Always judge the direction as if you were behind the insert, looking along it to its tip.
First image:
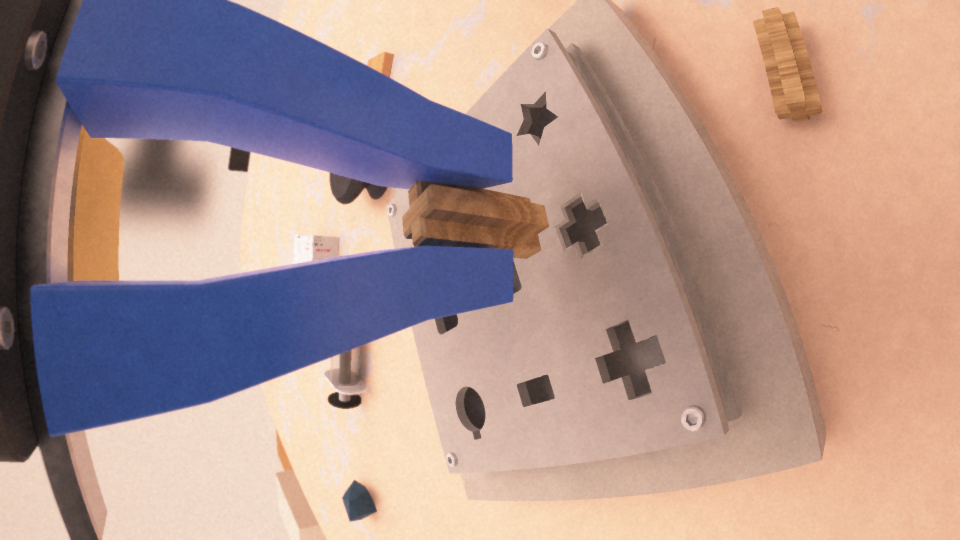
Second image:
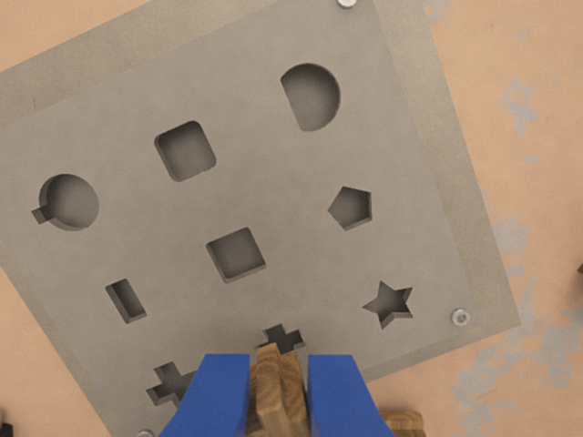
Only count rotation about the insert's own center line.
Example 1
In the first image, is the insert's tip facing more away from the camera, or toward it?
Away
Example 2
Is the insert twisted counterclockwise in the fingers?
Yes
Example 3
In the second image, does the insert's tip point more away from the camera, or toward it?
Away
